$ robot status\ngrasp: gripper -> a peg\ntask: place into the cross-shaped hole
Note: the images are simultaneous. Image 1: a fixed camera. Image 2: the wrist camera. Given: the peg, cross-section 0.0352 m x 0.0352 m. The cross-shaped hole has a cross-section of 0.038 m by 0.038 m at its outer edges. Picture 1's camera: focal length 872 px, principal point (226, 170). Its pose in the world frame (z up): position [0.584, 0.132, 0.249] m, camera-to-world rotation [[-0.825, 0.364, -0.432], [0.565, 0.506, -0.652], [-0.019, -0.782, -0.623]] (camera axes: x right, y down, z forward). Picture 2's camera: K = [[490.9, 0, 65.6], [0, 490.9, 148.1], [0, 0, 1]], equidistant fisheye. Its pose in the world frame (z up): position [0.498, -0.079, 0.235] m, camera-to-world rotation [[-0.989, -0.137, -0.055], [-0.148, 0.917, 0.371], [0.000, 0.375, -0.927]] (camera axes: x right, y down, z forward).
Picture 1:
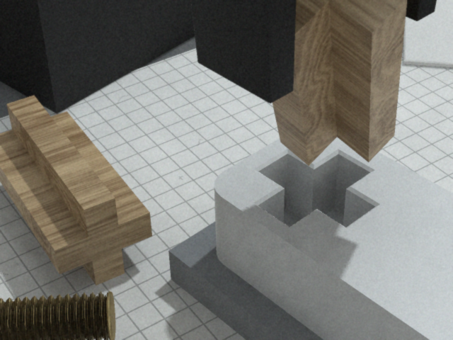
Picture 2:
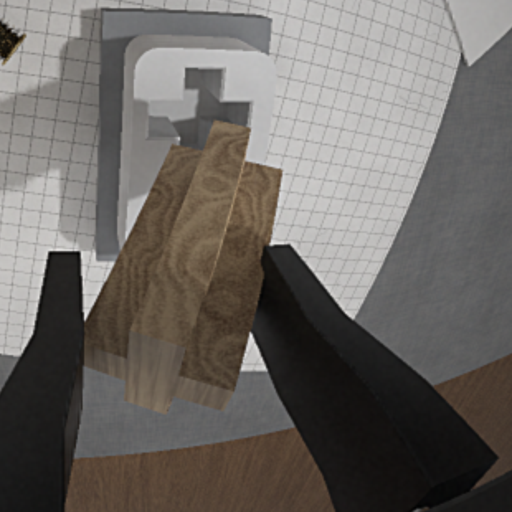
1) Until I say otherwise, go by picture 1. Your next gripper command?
Tilt the peg's tail end 3° right and 30° away from the camera, pivoting on its leading end. Move the peg 5 mm left and 3 mm away from the camera. Then slide it straight in.
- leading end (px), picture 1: (335, 112)
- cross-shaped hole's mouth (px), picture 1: (315, 186)
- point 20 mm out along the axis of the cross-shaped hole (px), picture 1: (318, 135)
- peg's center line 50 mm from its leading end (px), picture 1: (330, 24)
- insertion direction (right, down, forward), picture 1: [0.02, 0.78, 0.62]
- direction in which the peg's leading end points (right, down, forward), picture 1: [0.14, 0.36, 0.92]
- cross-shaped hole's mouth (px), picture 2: (200, 120)
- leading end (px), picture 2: (224, 170)
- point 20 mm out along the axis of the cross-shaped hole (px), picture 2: (215, 139)
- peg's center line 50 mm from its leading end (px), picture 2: (181, 298)
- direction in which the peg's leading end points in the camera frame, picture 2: [0.43, -0.58, 0.69]
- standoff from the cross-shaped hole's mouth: 31 mm
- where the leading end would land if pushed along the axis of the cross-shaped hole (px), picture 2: (199, 134)
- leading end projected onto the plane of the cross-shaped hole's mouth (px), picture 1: (329, 194)
